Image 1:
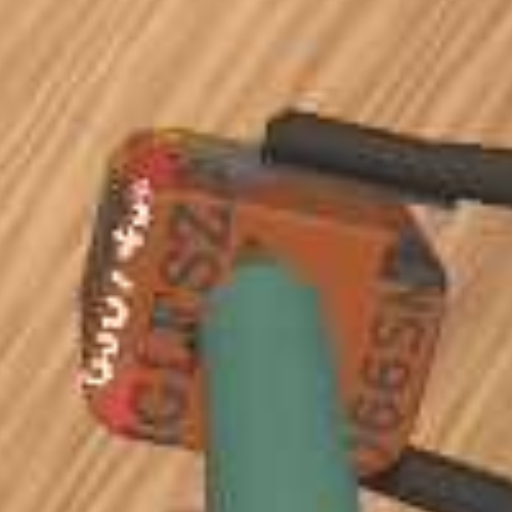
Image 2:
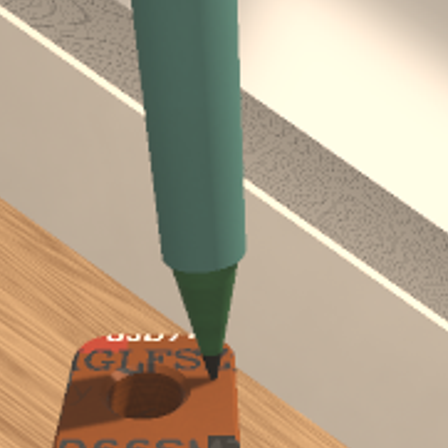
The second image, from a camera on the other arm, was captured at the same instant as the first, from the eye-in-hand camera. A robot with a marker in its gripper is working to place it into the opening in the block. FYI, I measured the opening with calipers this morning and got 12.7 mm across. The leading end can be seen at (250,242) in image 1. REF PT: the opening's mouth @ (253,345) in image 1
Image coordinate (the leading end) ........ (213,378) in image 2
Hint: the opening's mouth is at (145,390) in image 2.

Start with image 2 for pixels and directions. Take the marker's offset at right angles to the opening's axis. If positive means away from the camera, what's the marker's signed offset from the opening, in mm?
+2.4 mm

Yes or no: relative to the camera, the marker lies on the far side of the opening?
Yes

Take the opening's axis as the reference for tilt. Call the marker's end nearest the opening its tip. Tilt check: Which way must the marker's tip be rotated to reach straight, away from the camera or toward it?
The tip must be rotated 2° away from the camera.

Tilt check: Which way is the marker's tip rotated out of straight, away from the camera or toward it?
The tip is rotated 2° toward the camera.

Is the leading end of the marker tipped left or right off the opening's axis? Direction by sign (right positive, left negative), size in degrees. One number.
4
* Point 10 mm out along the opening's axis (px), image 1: (261,378)
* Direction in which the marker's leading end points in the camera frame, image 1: [0.00, -0.34, 0.94]
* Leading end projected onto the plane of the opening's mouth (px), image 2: (213,379)
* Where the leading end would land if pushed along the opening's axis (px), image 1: (250,242)
